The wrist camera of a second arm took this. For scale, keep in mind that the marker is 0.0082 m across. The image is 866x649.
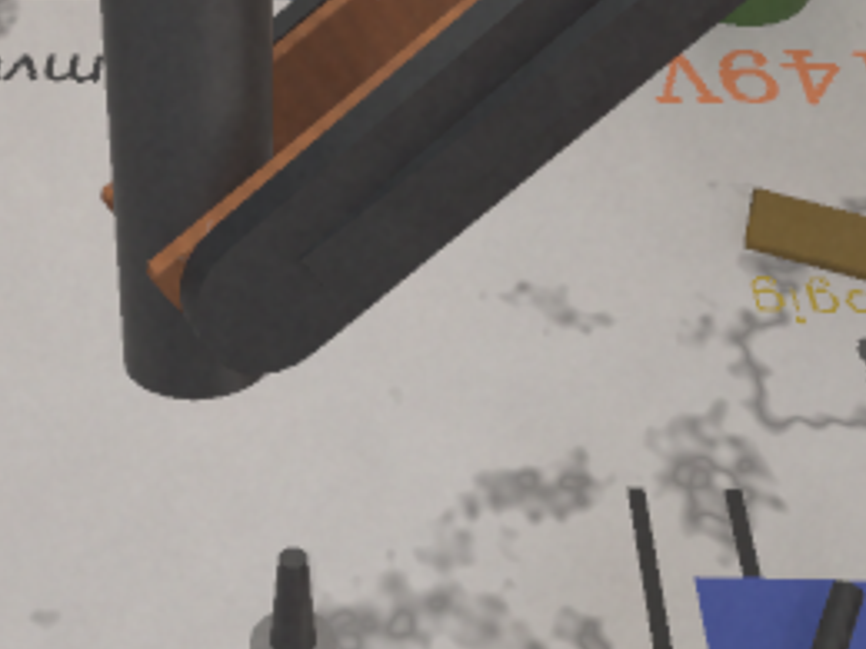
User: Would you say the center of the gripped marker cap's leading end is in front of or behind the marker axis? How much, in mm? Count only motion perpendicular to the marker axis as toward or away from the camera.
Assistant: In front, 1.9 mm
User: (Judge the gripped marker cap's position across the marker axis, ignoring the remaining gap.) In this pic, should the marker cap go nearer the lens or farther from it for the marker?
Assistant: Farther
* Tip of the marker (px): [293, 557]
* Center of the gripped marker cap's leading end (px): [199, 361]
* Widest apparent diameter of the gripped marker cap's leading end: 150 px
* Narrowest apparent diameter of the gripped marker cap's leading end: 78 px
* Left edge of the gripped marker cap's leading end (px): [124, 362]
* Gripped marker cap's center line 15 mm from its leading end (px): [192, 172]
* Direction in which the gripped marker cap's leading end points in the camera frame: [0.00, 0.92, 0.40]
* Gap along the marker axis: 20.2 mm
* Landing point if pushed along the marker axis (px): [207, 575]
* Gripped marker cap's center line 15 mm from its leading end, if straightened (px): [192, 172]
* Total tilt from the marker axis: 0°
